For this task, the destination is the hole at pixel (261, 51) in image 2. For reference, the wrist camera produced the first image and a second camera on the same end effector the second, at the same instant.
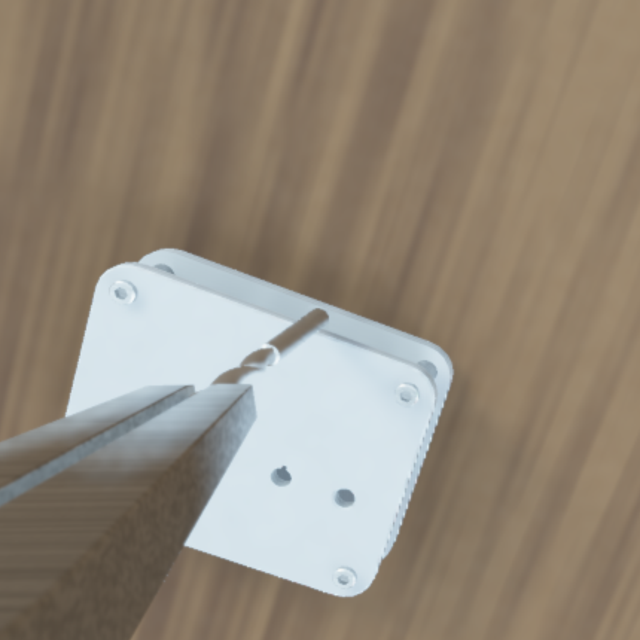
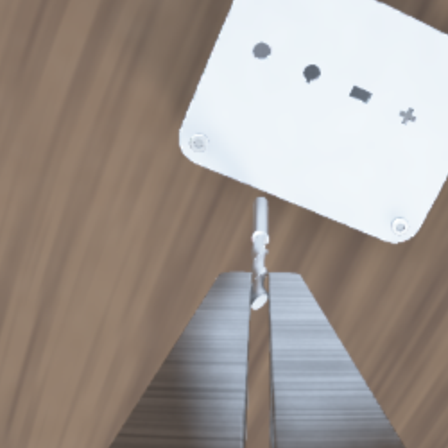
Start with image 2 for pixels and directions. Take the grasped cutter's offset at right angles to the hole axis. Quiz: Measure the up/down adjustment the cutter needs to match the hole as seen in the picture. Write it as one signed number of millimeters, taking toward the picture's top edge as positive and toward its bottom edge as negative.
+38.3 mm
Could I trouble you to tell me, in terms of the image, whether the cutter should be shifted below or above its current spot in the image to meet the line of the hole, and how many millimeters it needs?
Above, 38.3 mm
